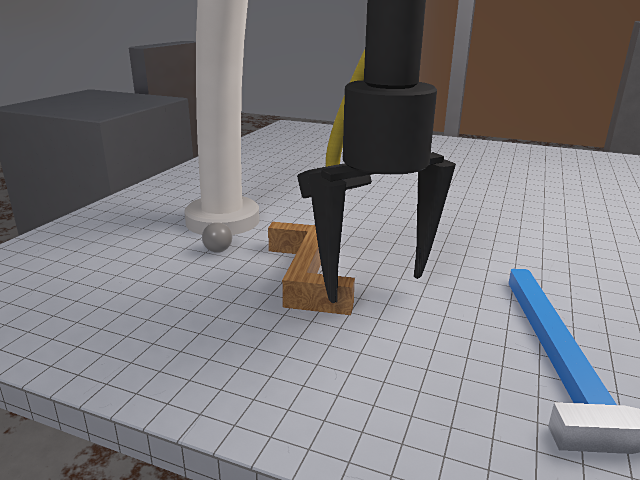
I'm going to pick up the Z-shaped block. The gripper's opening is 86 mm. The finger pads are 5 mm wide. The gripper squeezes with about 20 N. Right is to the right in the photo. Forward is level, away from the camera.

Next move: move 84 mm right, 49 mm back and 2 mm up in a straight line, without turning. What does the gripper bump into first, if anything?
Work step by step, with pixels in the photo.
Path of the gripper's tip: (377, 289) to (487, 318)
Height above the table: 17 mm to 20 mm
Nothing is in the way.
Answer: Nothing
